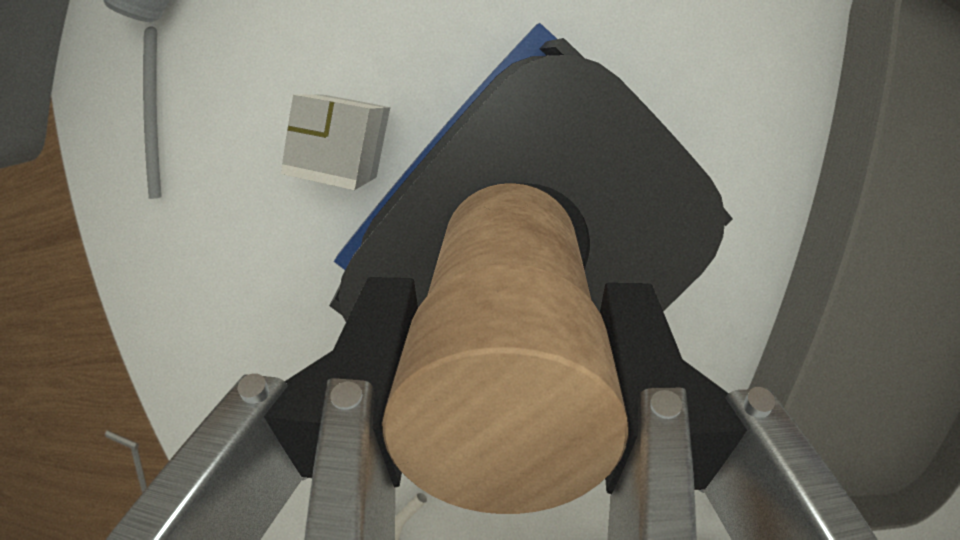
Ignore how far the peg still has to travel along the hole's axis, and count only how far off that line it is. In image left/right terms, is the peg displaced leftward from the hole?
Yes

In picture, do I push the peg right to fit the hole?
Yes

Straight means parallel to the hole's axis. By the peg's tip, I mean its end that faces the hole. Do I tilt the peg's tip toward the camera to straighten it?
No.

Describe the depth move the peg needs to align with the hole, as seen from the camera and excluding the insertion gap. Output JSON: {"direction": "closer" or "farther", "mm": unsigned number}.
{"direction": "farther", "mm": 3.3}

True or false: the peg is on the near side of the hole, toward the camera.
True

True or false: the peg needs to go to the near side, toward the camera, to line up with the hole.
False

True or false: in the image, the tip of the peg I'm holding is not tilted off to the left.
True
